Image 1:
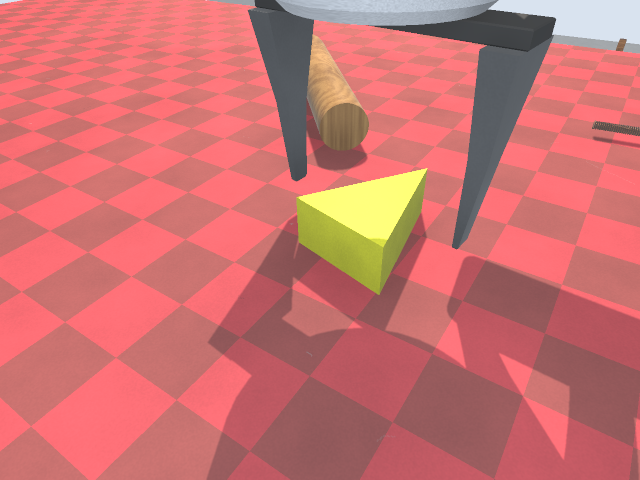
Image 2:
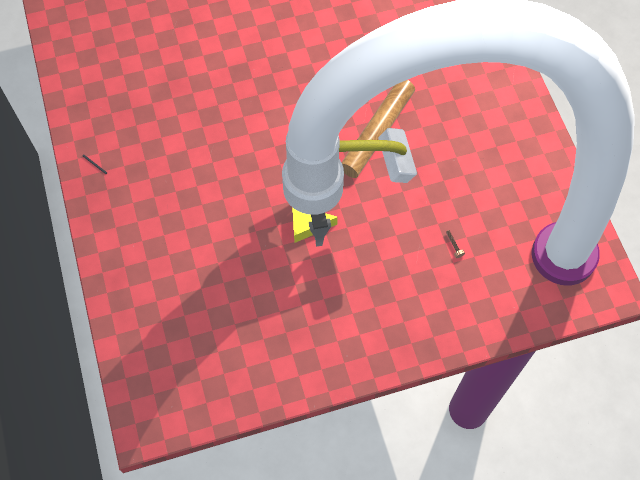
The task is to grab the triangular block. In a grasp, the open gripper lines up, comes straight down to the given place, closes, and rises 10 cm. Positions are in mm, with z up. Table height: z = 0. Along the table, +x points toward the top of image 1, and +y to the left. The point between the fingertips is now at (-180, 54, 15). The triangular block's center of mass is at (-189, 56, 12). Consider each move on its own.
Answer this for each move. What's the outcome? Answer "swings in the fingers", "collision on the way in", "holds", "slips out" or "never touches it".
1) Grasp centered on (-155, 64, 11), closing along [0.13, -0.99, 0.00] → never touches it
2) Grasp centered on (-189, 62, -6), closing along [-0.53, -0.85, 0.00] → collision on the way in
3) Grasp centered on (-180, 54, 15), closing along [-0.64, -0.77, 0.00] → holds
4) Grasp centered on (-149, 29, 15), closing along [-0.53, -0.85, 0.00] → never touches it
